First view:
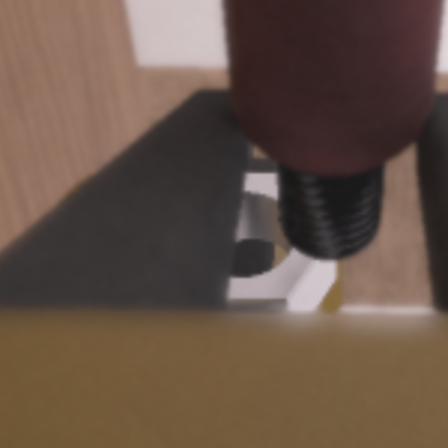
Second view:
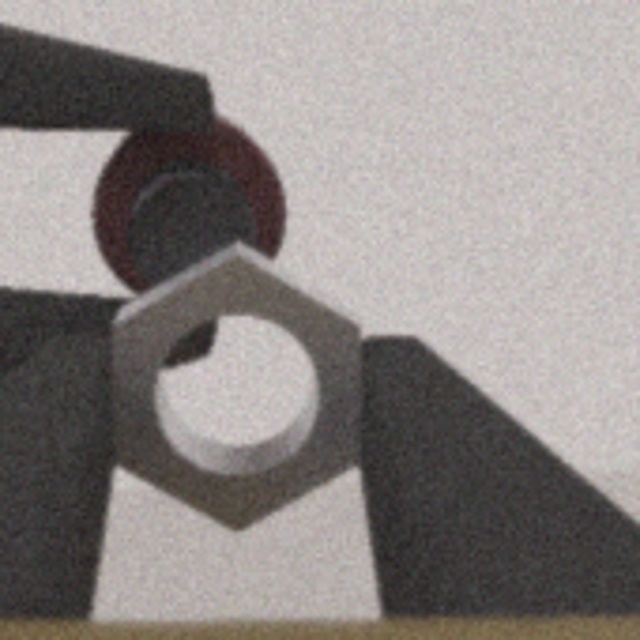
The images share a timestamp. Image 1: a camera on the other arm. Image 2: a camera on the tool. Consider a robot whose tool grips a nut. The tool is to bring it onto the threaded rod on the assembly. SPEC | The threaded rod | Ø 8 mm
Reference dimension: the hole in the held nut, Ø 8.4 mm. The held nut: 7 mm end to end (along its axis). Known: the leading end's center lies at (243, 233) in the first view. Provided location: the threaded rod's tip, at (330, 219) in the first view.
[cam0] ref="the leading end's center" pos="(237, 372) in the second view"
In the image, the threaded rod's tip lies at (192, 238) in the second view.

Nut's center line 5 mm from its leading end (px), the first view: (247, 267)
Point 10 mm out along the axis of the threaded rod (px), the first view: (330, 286)
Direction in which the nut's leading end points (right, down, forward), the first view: [0.04, -0.64, -0.76]
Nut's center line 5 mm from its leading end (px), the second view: (237, 389)
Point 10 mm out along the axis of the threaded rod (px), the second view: (194, 257)
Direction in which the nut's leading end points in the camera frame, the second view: [-0.04, -0.16, 0.99]
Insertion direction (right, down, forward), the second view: [-0.08, -0.17, 0.98]
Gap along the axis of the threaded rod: 5.8 mm
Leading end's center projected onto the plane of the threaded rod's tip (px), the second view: (233, 353)
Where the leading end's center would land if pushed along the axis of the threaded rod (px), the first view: (240, 192)
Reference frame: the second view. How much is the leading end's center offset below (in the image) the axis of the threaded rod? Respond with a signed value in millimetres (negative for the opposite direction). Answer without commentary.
+7.0
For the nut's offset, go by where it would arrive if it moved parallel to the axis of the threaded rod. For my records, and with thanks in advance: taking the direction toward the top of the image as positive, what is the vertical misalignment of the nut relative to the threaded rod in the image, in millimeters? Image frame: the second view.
-7.0 mm
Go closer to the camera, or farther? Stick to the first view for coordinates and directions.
Closer.
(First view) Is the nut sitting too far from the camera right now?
Yes
